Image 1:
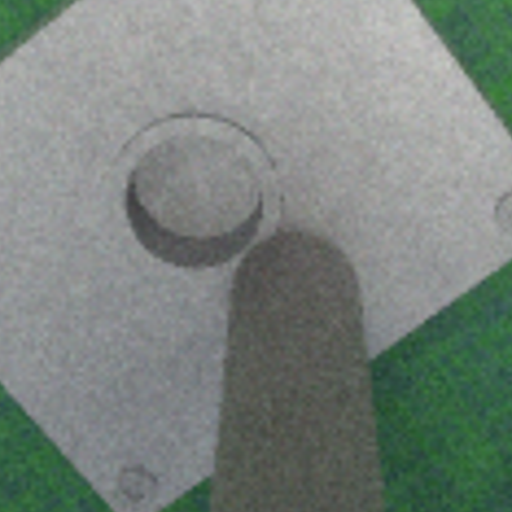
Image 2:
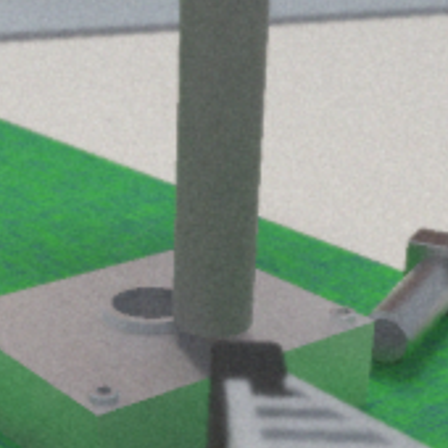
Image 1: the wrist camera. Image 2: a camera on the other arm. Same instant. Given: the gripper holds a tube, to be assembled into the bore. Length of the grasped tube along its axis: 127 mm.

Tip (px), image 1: (295, 294)
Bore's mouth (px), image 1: (194, 202)
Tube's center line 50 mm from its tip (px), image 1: (296, 423)
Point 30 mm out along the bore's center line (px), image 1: (183, 264)
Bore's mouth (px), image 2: (151, 302)
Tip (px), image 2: (212, 320)
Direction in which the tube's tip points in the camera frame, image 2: [0.02, 0.90, 0.44]
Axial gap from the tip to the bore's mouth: 1.1 mm
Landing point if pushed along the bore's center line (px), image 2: (212, 325)
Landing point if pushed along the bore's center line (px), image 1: (295, 292)
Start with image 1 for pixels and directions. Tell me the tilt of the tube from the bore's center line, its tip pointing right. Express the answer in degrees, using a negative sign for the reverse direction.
0
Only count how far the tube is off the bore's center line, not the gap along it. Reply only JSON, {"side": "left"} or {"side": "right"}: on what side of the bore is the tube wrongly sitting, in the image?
{"side": "right"}
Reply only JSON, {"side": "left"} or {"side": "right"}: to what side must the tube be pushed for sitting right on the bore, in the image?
{"side": "left"}
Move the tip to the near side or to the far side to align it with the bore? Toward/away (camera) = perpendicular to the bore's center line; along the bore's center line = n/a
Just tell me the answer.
Near side
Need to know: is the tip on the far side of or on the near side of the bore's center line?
Far side
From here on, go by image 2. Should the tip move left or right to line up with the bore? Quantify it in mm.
Left, 14.8 mm
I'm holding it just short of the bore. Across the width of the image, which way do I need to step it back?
To the left.
